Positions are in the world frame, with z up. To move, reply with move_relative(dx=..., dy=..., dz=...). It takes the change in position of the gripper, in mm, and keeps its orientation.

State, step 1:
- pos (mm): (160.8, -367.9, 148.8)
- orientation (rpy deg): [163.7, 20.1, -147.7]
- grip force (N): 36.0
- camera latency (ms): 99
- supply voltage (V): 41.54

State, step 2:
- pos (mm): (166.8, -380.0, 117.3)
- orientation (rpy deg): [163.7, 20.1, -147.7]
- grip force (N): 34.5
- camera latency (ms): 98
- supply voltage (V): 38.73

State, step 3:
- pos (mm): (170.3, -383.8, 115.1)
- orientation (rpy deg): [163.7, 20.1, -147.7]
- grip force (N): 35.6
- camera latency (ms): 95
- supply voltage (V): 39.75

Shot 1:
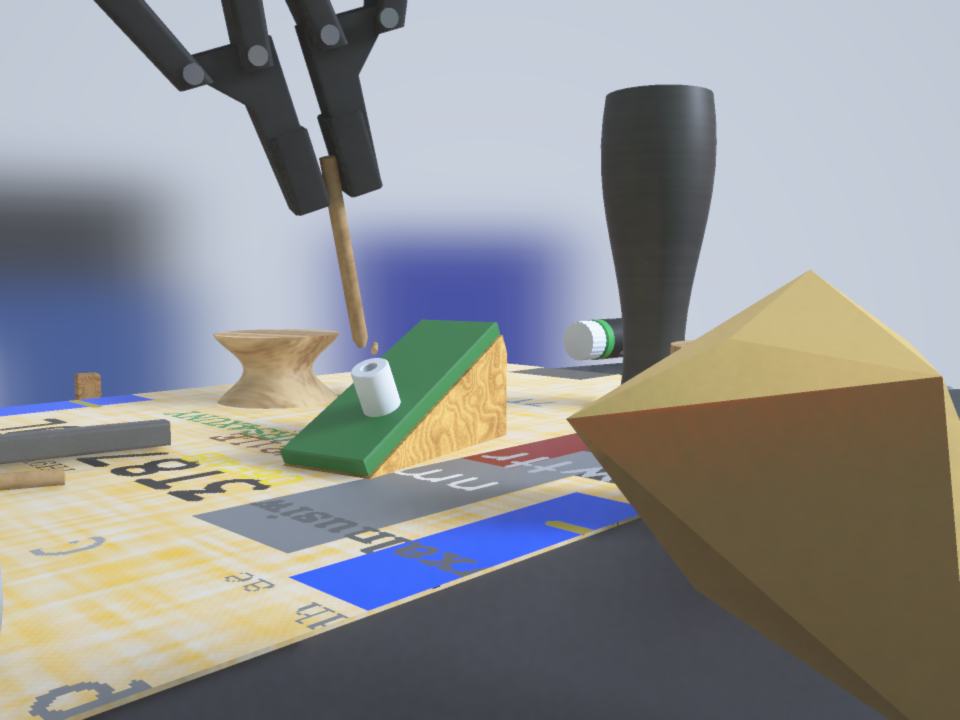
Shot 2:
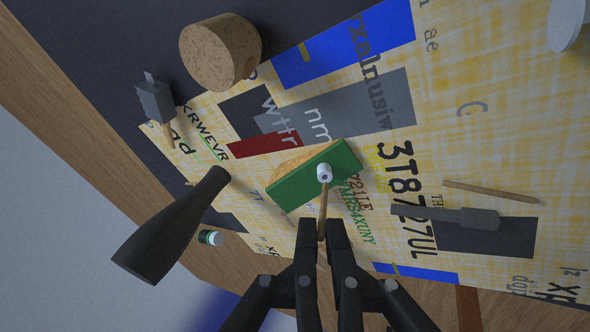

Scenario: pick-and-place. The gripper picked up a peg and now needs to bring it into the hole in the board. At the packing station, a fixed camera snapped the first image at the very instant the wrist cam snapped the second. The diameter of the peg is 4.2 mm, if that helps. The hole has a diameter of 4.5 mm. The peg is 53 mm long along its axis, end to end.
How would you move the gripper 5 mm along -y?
move_relative(dx=0.0, dy=-5.0, dz=0.0)

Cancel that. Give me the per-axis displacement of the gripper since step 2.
(3.5, -3.8, -2.2)

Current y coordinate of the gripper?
-383.8

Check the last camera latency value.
95 ms
